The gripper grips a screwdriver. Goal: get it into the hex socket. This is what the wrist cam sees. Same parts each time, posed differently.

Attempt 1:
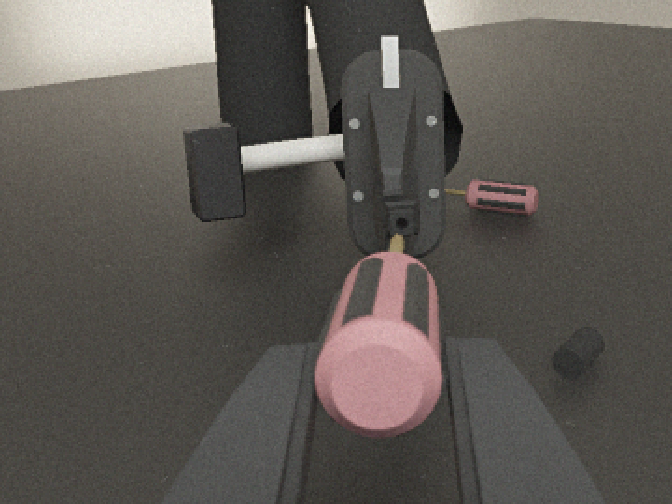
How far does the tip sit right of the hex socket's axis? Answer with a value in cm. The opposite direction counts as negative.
-0.11

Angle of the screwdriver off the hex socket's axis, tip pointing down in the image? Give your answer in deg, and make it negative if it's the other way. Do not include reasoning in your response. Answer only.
0

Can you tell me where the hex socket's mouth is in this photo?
(401, 223)

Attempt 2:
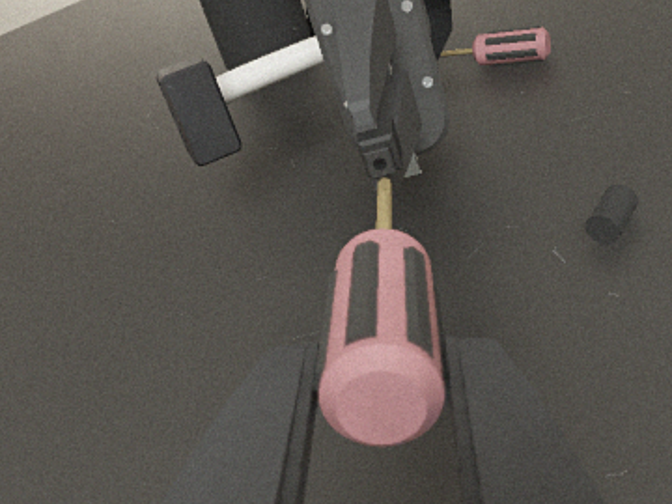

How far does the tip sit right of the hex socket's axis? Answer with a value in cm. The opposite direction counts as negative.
0.15

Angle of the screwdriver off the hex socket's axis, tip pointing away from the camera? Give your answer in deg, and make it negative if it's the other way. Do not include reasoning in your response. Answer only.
0

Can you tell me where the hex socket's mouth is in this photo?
(379, 164)

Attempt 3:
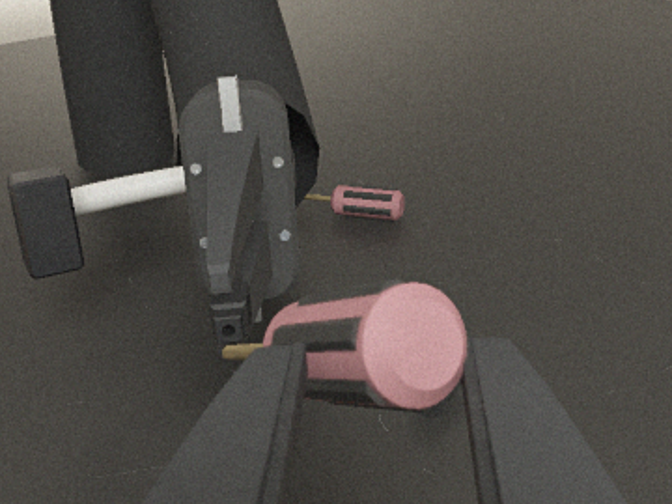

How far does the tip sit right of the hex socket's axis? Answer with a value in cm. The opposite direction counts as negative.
0.07

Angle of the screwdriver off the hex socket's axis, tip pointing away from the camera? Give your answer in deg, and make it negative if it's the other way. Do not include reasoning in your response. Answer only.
29

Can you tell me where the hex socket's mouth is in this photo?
(228, 330)

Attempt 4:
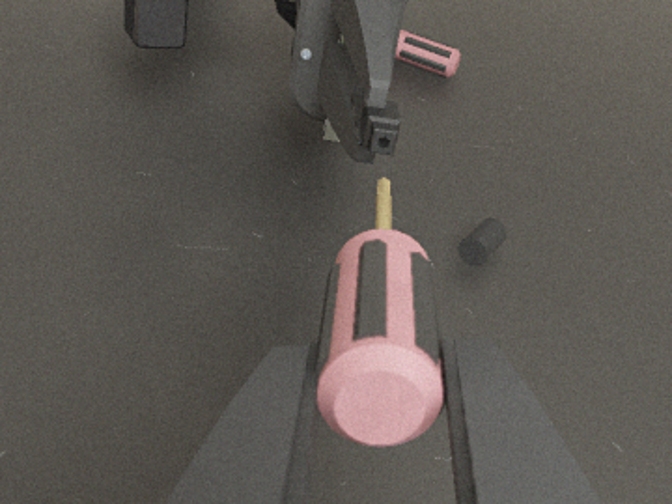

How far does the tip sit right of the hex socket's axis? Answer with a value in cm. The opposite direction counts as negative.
-0.25

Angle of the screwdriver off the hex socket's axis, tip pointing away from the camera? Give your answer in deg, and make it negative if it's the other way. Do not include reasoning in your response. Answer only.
5

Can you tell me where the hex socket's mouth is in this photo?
(383, 142)

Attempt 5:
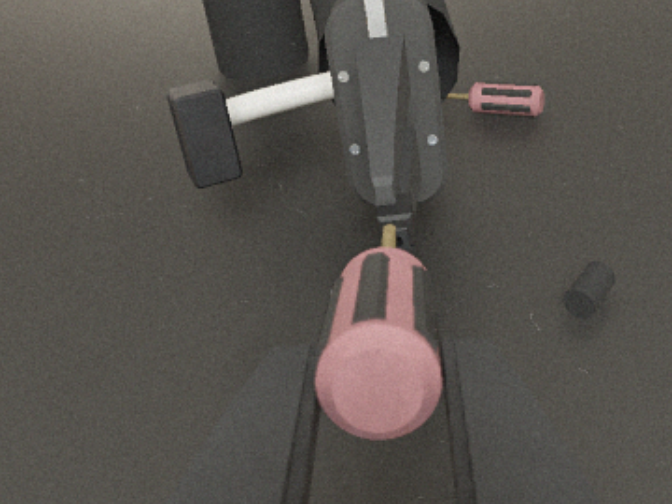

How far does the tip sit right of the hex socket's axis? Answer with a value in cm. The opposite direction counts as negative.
-0.20

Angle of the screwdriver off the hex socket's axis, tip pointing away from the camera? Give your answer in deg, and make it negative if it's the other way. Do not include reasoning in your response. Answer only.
10

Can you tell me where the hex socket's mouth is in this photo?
(396, 241)

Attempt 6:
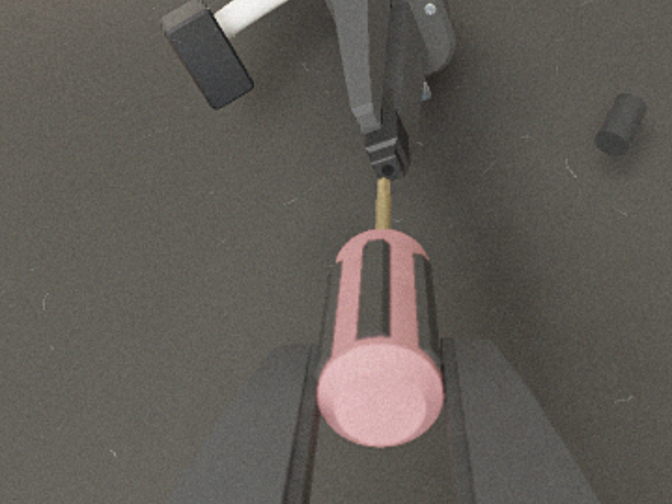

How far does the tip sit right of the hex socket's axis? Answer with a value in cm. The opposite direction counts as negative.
-0.12

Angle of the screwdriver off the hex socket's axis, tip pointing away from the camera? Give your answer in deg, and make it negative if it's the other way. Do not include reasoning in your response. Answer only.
14

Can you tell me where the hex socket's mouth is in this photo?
(388, 170)

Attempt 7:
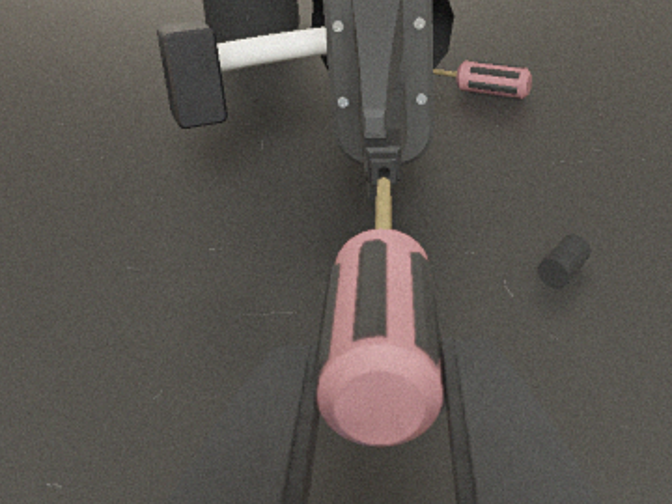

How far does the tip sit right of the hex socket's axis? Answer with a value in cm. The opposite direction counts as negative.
0.00

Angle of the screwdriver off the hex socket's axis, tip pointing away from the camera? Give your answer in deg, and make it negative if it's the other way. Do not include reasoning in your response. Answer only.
0

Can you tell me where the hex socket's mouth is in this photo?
(384, 172)

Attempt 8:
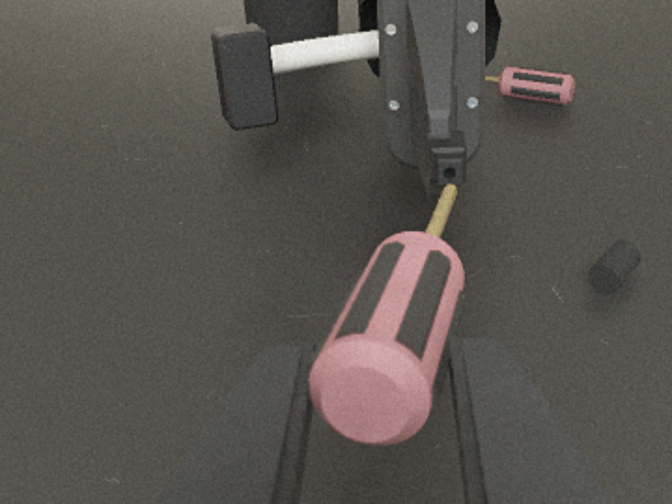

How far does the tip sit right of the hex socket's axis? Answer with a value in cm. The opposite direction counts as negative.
-0.02

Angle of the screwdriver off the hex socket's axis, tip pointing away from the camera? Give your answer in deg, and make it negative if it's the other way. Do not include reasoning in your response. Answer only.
2

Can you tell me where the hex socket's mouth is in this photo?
(449, 173)
